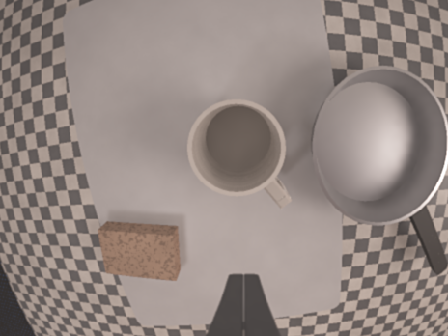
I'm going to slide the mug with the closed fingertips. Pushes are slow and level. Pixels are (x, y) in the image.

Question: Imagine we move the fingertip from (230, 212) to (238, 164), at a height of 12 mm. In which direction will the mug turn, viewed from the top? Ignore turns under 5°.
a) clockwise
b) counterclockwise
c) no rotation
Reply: c
